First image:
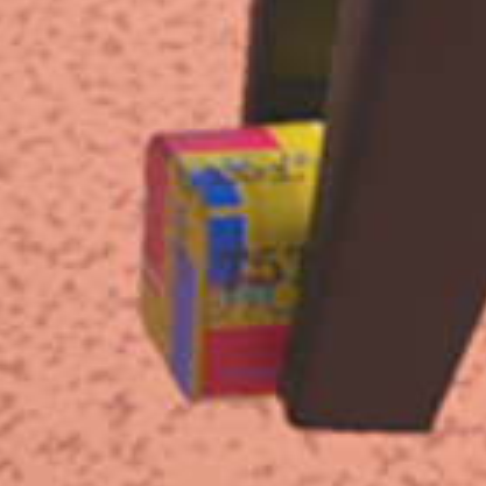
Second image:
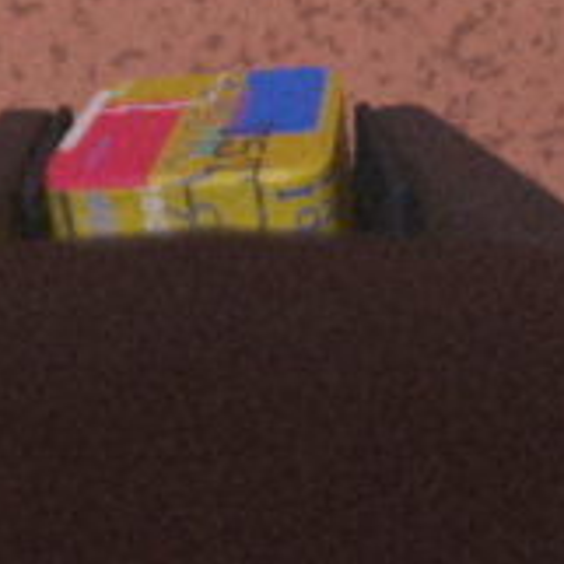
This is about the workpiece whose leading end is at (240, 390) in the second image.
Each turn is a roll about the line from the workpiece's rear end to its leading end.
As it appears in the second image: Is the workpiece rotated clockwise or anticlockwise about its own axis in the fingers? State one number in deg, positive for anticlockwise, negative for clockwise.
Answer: -10

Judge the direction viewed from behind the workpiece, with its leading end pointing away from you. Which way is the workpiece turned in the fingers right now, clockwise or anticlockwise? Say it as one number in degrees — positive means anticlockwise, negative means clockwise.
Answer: -10

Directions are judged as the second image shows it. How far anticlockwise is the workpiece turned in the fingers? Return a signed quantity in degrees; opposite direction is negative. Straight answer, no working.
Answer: -10

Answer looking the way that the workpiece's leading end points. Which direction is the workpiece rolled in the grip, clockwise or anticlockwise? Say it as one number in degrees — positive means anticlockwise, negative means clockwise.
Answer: -10
